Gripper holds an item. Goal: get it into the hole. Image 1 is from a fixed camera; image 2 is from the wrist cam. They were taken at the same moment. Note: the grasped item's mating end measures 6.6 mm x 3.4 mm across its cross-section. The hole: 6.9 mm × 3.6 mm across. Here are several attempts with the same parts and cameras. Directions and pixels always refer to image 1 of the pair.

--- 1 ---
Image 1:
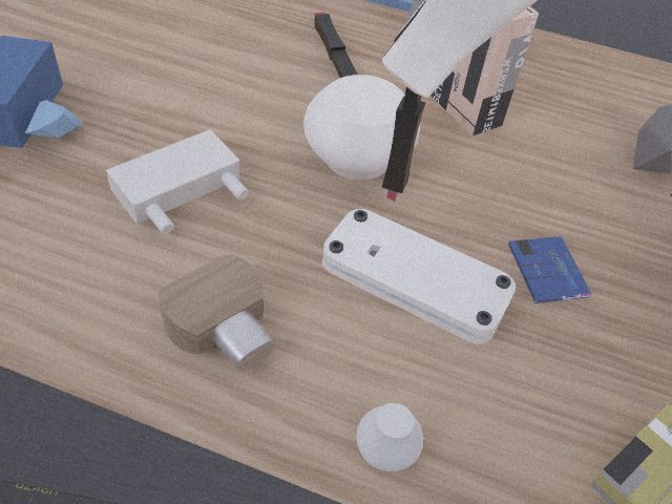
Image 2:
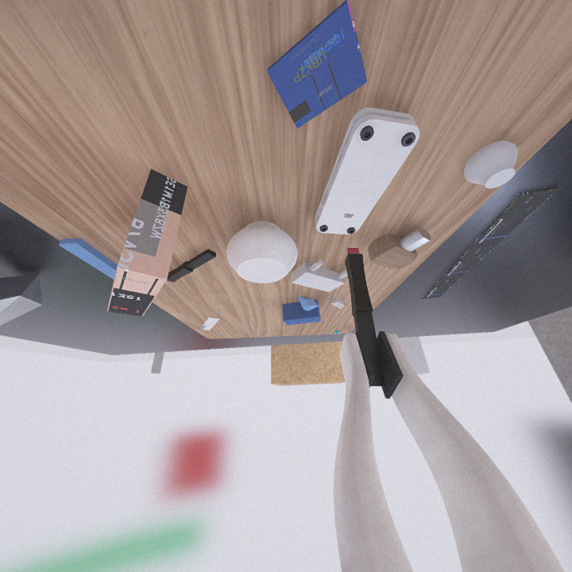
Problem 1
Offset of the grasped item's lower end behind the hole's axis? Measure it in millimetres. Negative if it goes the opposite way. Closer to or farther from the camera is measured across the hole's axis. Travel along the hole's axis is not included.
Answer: 3

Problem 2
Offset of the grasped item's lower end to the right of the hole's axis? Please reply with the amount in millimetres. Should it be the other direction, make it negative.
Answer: 3

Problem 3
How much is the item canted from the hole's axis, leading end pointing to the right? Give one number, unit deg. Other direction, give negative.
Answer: -1
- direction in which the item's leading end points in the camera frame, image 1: [-0.09, 0.68, 0.73]
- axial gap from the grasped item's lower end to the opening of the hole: 29 mm

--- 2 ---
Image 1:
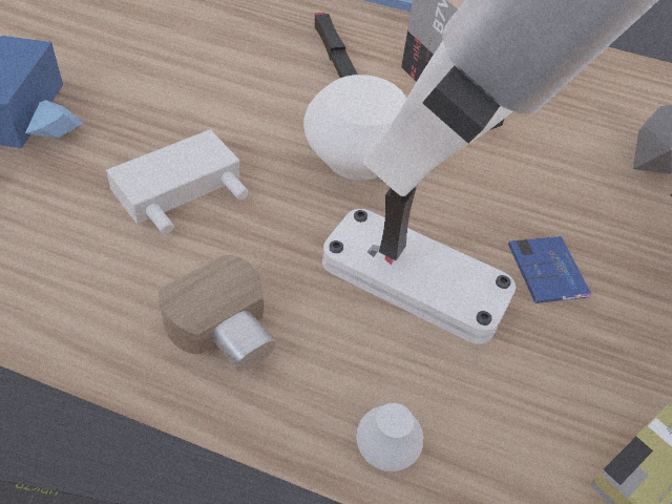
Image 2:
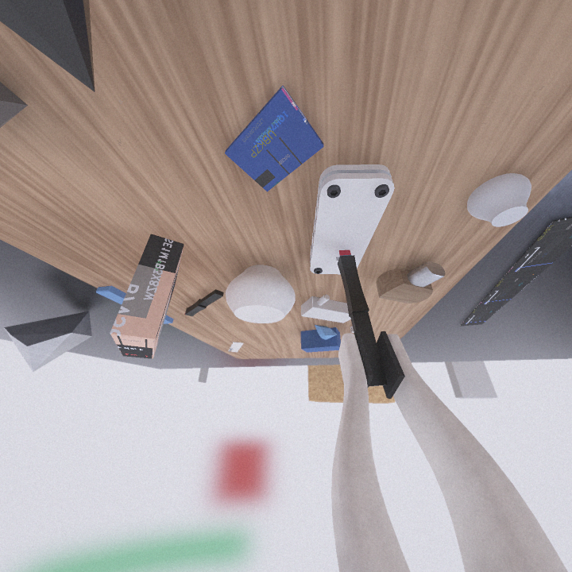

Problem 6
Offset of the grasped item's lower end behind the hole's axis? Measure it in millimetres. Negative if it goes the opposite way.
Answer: -3

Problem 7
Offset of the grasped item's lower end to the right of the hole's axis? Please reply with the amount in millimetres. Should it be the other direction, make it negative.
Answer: 7

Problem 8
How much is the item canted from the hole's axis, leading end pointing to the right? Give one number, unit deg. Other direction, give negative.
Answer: 2
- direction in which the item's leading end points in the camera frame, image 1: [-0.02, 0.59, 0.80]
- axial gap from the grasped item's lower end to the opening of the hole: 0 mm
